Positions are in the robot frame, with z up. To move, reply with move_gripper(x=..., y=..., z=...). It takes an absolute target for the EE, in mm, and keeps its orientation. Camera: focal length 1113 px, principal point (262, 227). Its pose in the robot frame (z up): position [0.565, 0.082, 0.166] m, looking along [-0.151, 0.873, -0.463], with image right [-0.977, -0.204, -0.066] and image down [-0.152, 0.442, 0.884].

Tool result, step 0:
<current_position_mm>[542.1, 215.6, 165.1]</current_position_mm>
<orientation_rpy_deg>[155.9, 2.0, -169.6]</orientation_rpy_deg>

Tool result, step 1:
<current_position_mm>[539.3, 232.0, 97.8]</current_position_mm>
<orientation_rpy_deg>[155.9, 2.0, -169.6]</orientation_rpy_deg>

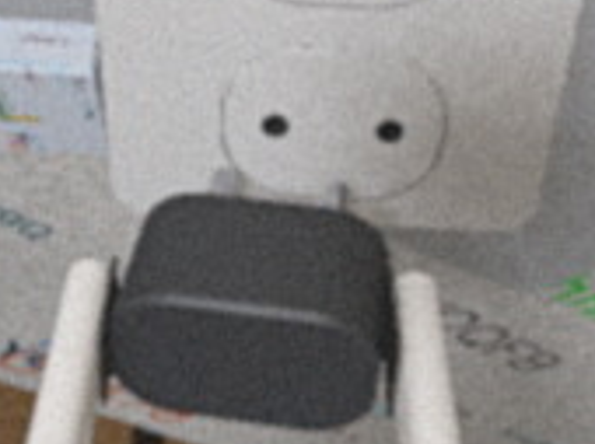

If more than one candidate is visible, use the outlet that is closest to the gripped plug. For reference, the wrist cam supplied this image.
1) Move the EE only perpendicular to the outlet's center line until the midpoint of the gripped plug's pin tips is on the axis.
move_gripper(x=533.0, y=223.1, z=94.7)
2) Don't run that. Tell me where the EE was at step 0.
[542.1, 215.6, 165.1]
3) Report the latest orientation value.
[155.9, 2.0, -169.6]
